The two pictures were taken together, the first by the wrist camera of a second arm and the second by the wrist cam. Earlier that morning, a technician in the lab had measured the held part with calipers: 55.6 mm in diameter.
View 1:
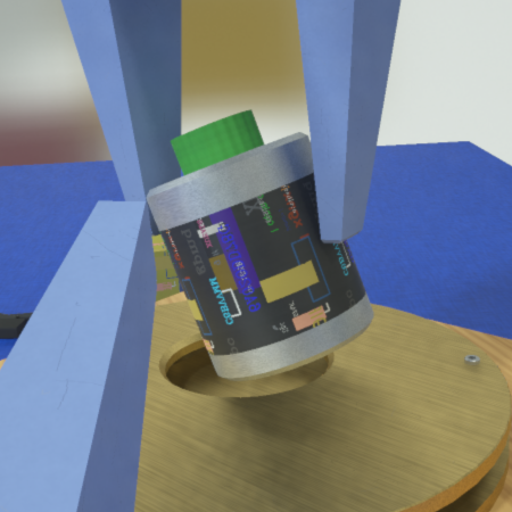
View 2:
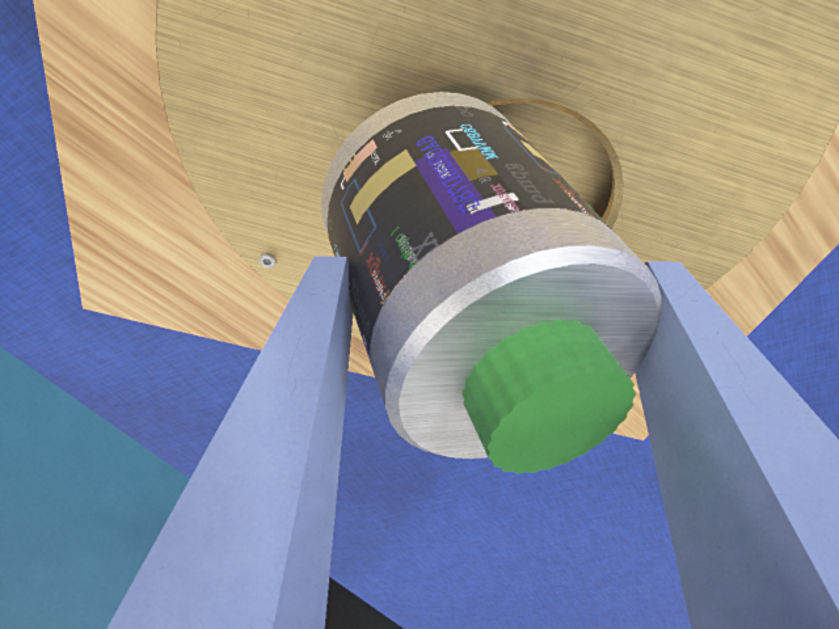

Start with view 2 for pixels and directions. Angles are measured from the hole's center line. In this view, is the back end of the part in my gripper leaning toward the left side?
No
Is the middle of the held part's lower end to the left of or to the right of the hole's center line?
Left
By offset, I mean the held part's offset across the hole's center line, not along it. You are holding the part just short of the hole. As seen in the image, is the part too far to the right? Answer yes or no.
No
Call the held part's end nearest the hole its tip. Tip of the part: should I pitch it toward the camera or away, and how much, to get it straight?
Away, 2°
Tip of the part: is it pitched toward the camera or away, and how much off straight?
Toward, 2°
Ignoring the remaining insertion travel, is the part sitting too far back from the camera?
No.
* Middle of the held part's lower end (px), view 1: (296, 347)
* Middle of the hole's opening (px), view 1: (246, 357)
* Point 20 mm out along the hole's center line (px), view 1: (243, 305)
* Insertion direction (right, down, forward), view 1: [0.05, 0.94, 0.33]
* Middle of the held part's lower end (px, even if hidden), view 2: (424, 193)
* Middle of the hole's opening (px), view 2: (510, 205)
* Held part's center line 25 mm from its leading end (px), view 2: (456, 248)
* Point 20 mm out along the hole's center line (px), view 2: (515, 246)
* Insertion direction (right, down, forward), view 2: [0.06, -0.68, 0.73]
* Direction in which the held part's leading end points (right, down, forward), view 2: [-0.30, -0.66, 0.69]
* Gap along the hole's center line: 11.7 mm
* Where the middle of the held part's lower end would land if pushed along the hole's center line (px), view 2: (426, 171)
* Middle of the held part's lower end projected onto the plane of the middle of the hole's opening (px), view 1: (297, 379)
